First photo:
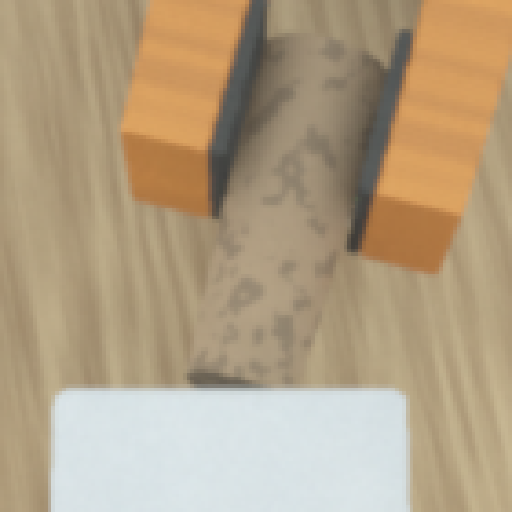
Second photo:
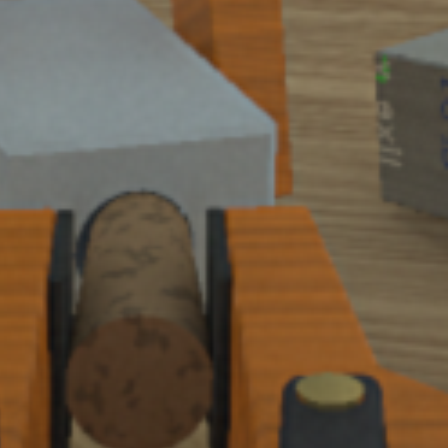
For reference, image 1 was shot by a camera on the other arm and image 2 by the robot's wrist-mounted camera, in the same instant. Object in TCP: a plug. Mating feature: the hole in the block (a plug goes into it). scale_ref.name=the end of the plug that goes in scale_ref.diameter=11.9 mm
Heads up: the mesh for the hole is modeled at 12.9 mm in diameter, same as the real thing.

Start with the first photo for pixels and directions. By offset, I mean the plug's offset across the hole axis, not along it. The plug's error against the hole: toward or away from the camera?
Toward
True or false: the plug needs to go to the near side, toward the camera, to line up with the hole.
False
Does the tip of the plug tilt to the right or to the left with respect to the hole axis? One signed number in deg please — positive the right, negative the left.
-14
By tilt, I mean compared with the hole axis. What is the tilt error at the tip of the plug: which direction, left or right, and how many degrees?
Left, 14°
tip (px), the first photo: (239, 390)
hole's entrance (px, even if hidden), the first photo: (240, 415)
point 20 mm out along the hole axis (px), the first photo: (240, 211)
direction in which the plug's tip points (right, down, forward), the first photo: [-0.24, 0.94, -0.26]
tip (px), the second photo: (140, 240)
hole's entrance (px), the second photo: (134, 249)
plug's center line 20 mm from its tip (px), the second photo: (140, 319)
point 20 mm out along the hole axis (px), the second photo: (186, 324)
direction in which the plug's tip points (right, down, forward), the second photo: [-0.06, -0.16, 0.98]
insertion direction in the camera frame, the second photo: [-0.31, -0.16, 0.94]
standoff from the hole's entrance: 2.0 mm
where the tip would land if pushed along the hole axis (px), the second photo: (135, 233)
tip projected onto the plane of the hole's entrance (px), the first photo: (239, 412)
